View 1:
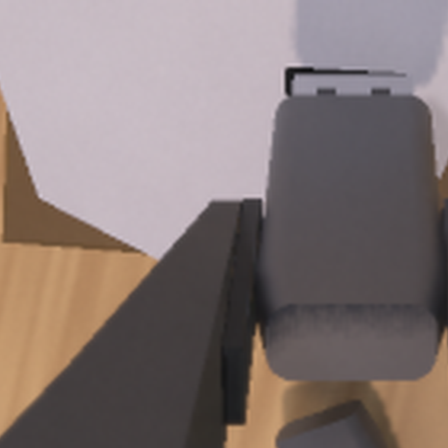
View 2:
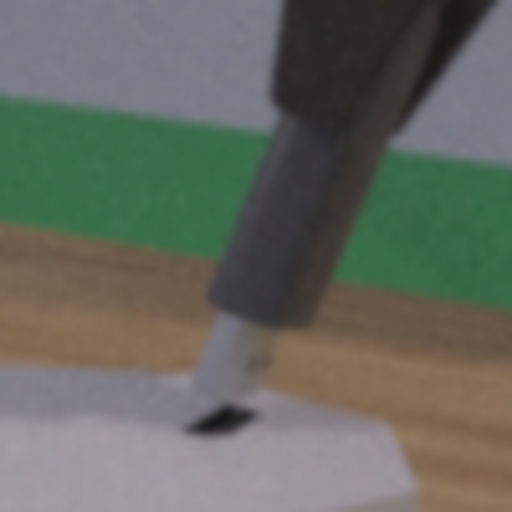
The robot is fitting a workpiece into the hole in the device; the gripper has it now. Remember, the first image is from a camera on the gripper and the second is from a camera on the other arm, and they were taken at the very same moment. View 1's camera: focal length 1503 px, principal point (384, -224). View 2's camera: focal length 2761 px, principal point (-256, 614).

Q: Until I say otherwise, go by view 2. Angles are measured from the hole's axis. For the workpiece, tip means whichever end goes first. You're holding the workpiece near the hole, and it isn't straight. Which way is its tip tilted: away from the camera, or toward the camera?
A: toward
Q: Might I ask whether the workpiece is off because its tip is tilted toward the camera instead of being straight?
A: Yes
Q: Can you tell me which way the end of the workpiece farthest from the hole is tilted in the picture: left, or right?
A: Right
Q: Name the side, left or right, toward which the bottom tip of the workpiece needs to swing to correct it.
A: right
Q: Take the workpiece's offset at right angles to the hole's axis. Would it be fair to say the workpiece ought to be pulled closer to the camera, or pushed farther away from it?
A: pulled
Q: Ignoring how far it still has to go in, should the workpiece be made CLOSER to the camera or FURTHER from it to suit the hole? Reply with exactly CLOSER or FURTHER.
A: CLOSER
